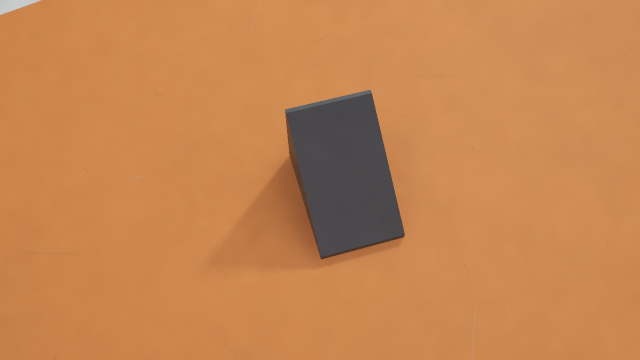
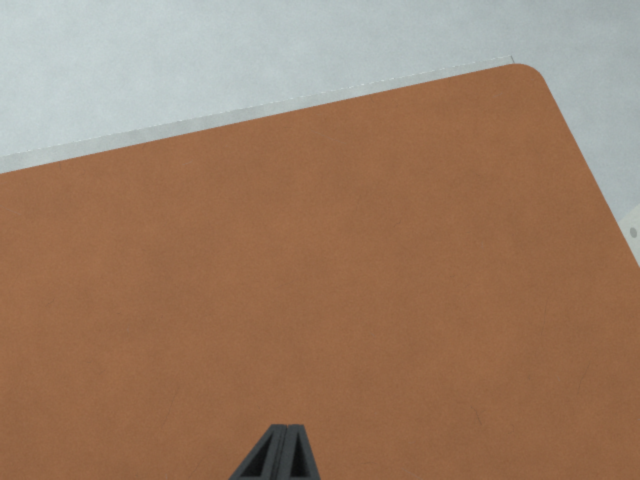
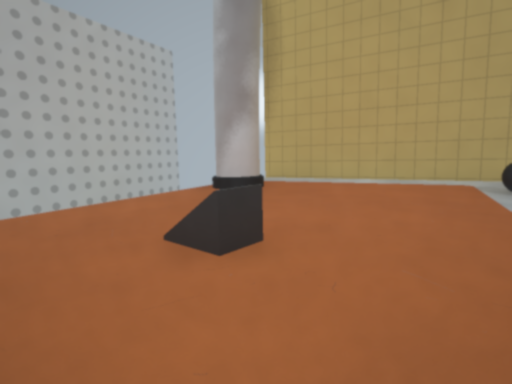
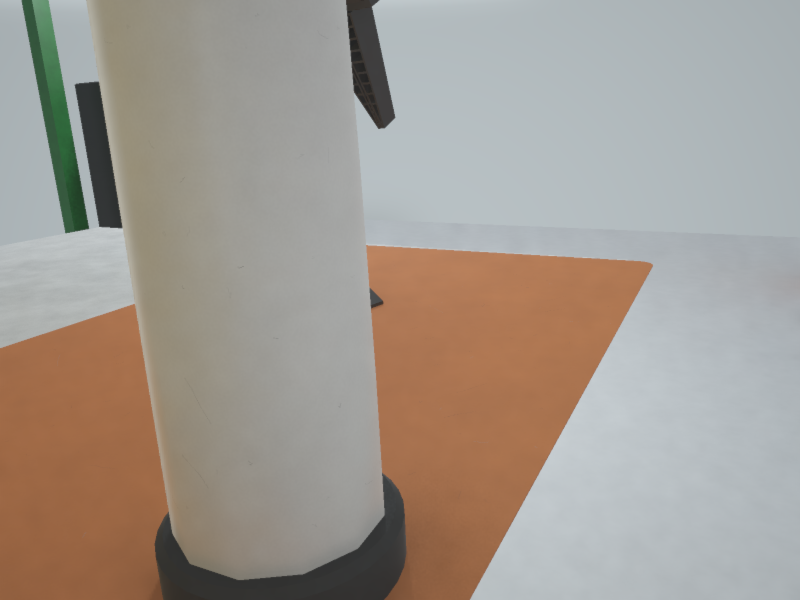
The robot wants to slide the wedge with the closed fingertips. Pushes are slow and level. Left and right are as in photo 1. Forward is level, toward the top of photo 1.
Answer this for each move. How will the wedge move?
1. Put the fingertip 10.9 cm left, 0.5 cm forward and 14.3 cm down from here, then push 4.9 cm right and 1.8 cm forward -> It slides, and turns clockwise by about 10° (seen from above).
